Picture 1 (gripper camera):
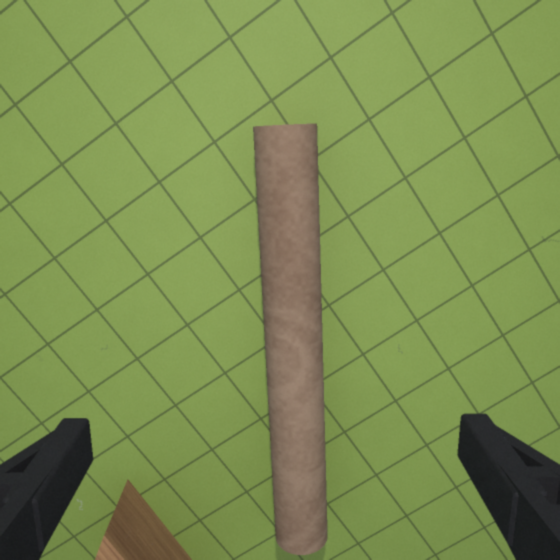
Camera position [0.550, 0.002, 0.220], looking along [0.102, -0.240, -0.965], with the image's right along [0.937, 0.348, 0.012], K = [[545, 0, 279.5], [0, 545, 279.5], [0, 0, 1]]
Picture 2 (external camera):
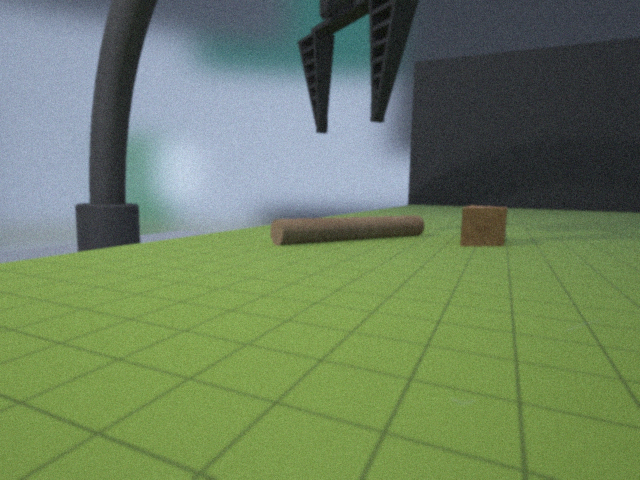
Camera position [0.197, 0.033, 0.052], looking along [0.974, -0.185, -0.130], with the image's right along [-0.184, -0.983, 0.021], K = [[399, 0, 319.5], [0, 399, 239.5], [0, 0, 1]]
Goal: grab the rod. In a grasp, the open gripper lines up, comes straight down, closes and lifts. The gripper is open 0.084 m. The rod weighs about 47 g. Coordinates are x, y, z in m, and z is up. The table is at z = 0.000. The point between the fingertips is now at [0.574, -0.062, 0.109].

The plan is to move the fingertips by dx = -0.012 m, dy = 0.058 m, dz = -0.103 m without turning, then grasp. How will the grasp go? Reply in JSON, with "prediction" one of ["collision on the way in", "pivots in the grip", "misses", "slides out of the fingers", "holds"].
{"prediction": "holds"}

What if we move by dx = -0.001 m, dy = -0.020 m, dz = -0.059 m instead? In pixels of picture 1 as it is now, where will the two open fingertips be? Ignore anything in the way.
[128, 394] and [373, 391]

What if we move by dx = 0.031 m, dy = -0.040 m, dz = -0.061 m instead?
[199, 466] and [432, 463]

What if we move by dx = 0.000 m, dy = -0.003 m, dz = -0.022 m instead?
[116, 404] and [427, 401]

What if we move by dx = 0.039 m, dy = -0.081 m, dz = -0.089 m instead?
[196, 513] and [392, 510]
